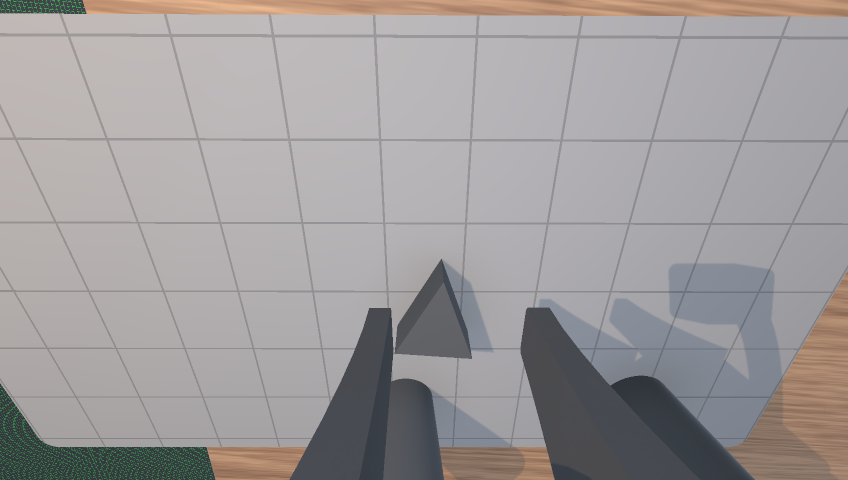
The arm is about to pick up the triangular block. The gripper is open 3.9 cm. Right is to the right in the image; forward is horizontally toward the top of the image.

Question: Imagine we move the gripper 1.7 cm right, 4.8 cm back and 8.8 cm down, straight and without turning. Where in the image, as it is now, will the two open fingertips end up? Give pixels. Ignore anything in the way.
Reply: (436, 293) and (505, 293)

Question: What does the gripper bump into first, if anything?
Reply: Nothing

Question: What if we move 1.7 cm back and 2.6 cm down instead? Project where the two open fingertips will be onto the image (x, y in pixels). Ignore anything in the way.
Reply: (399, 318) and (501, 318)

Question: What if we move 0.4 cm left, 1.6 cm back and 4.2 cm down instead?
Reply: (390, 294) and (483, 293)

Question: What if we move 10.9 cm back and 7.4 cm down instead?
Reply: (408, 390) and (472, 390)

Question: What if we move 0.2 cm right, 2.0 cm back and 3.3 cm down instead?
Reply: (406, 313) and (502, 313)
